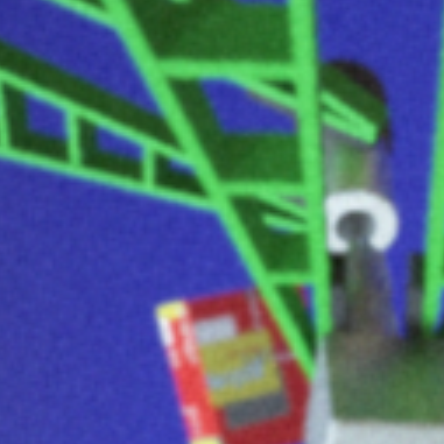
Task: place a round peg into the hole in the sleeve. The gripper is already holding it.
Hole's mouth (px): (356, 227)
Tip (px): (359, 245)
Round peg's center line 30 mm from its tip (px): (381, 393)
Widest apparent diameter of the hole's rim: 45 px
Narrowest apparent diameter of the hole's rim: 35 px
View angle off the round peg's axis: 38.7 degrees
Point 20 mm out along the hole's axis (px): (367, 317)
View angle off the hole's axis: 41.3 degrees
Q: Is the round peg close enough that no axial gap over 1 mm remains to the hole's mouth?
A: No
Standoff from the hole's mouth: 14.4 mm
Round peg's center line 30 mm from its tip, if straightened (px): (380, 402)
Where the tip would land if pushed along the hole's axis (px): (351, 180)
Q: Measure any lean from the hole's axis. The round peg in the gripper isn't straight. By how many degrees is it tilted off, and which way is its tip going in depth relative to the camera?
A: 3.5°, tip away from the camera
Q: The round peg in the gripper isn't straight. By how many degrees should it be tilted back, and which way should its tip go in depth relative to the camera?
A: 3.5°, tip toward the camera
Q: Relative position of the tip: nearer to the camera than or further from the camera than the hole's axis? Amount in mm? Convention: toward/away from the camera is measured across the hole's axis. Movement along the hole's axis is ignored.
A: Nearer, 9.2 mm
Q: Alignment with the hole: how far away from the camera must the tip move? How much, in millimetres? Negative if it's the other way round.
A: 9.2
